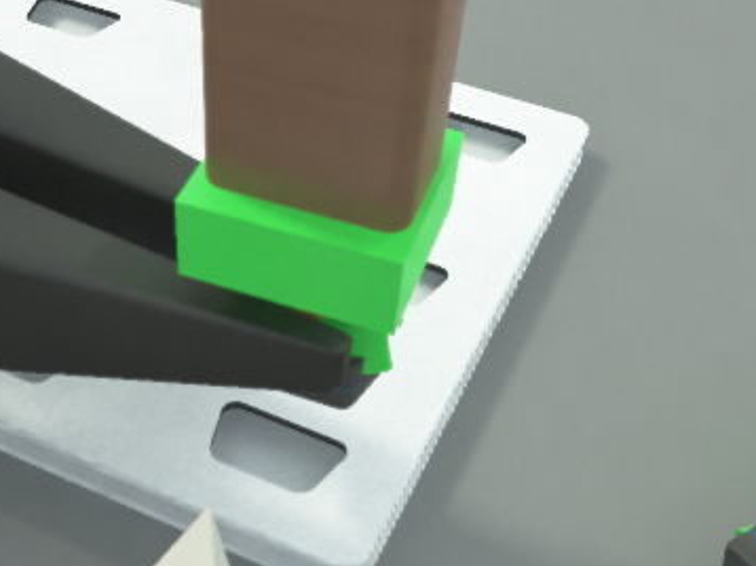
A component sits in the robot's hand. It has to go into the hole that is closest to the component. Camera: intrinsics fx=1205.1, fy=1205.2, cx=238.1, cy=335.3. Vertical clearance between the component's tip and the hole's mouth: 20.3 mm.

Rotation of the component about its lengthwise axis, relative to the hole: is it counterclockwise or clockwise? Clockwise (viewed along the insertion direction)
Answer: Counterclockwise
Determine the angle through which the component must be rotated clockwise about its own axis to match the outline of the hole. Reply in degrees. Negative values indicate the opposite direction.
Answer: 5
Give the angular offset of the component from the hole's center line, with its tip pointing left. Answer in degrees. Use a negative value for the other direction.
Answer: -1
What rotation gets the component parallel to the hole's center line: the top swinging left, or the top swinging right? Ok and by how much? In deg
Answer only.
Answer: Right, 1°
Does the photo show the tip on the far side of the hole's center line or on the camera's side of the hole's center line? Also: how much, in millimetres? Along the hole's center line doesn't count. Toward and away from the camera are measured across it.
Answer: Camera's side, 2.5 mm
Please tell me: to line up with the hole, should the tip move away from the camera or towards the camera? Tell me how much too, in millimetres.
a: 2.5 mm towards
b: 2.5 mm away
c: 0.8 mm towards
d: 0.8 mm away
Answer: b
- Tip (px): (310, 373)
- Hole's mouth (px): (272, 448)
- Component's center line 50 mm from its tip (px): (330, 70)
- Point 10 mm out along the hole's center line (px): (274, 405)
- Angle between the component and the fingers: 90°
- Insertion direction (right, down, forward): [-0.01, 0.69, 0.72]
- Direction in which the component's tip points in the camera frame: [0.00, 0.68, 0.73]
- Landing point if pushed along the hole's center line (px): (303, 463)
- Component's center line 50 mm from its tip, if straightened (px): (334, 66)
